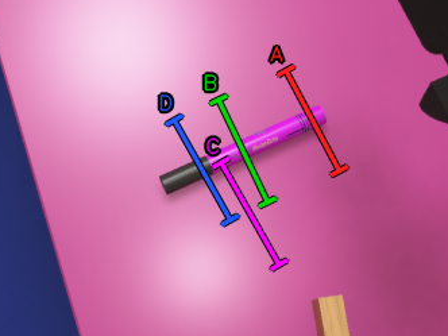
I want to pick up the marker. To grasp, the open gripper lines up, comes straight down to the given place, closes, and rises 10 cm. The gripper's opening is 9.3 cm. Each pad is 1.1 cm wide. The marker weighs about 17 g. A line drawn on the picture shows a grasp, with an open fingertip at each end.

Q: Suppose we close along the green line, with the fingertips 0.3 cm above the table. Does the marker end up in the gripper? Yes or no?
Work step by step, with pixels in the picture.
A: Open fingertips: [218, 99] and [267, 202]
Way in: clear.
The fingers overlap it by 1.3 cm from their tips.
Width at the pads: 1.5 cm
Once gripped, the pads press on it head-on.
Weight: about 17 g
Center of mass: [242, 149], 0.1 cm horizontally from the middle of where it's gripped
The pads can hold that.
Answer: Yes
